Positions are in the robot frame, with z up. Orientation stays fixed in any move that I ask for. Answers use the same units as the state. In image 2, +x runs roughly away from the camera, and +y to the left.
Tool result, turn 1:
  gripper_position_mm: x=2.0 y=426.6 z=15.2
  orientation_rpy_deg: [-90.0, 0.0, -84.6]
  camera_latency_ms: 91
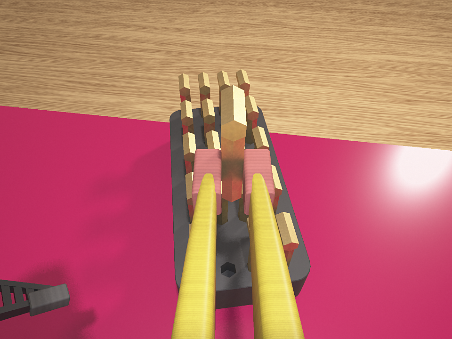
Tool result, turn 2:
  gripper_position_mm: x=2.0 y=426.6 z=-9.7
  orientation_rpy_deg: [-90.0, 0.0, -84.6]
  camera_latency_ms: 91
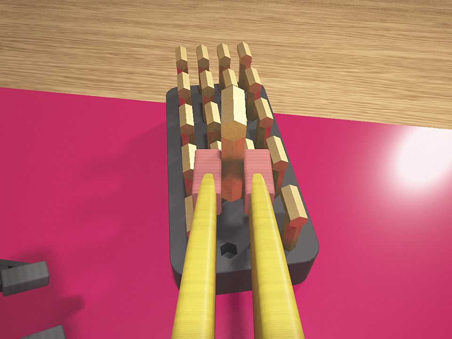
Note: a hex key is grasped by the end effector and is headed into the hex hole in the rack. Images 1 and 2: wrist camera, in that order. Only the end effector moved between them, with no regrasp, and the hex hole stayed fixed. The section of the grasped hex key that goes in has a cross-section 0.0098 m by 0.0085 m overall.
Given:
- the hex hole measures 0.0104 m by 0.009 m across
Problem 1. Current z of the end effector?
-9.7 mm

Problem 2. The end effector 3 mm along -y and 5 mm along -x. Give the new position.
x=-3.0 y=423.6 z=-9.7

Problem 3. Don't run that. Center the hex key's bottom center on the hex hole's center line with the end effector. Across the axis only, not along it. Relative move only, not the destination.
x=-1.1 y=0.5 z=0.0

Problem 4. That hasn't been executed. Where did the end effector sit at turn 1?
x=2.0 y=426.6 z=15.2

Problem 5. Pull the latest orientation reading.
[-90.0, 0.0, -84.6]
